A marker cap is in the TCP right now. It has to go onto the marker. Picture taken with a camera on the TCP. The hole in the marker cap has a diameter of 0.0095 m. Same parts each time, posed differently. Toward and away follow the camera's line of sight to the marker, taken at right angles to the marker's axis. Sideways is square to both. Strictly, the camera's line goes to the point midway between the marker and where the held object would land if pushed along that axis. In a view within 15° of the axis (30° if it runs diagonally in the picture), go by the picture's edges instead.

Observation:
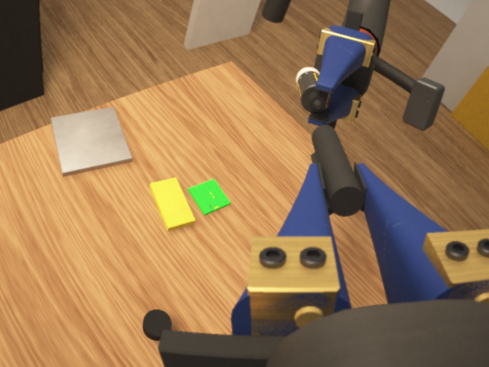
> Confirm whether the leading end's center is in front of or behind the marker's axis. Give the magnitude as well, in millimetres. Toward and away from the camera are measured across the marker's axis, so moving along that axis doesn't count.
6 mm behind

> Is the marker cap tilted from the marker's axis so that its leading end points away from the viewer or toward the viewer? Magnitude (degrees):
1.3° toward
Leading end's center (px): [324, 136]
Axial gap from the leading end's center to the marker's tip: 25 mm

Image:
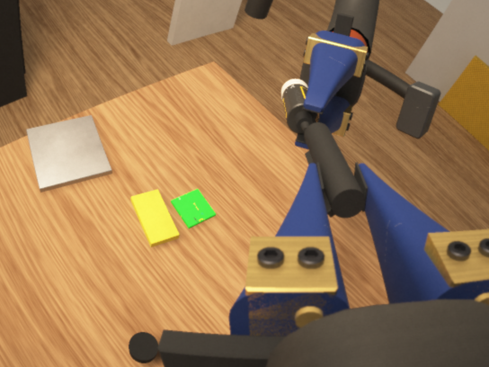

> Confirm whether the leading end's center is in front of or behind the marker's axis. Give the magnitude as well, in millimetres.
3 mm behind

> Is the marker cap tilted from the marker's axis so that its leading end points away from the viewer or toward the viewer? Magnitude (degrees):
3.1° toward
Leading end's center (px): [316, 134]
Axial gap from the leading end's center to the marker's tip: 1 mm

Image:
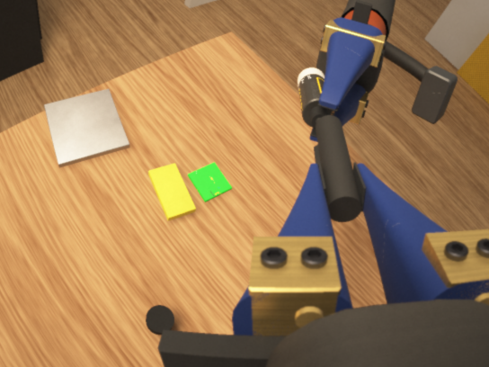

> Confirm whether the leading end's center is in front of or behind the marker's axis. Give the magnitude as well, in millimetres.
1 mm in front

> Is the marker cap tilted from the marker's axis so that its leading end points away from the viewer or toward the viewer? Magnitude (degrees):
2.6° toward
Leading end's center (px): [328, 126]
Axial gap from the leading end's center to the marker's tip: 3 mm

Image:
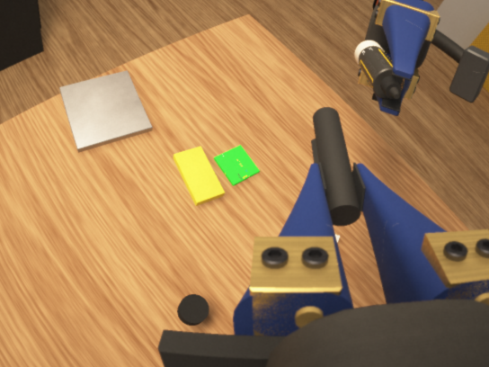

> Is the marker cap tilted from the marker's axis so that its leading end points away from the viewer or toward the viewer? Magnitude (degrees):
8.9° toward
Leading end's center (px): [325, 117]
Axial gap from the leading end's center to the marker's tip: 2 mm

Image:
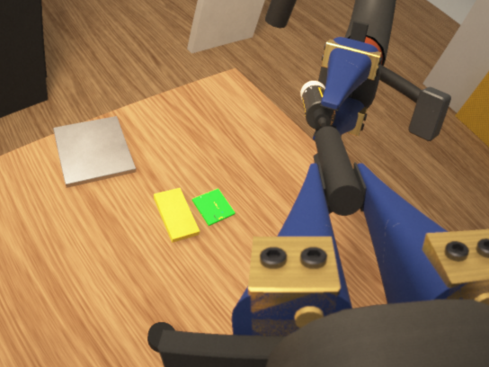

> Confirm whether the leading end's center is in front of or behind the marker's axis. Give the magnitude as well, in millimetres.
0 mm

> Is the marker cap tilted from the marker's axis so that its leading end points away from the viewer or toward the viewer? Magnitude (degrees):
0.0°
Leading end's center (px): [327, 138]
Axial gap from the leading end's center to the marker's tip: 18 mm

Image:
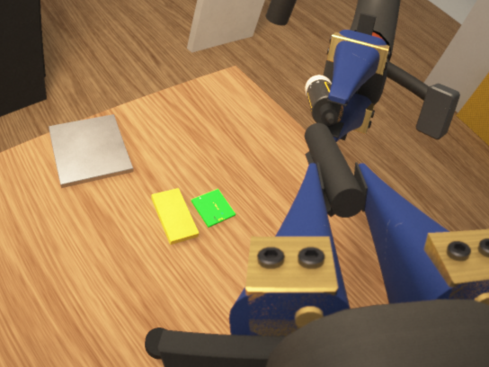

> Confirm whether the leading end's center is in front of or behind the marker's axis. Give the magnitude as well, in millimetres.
2 mm behind

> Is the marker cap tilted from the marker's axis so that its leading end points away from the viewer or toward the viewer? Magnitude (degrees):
4.9° toward
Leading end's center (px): [317, 134]
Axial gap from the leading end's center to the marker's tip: 6 mm
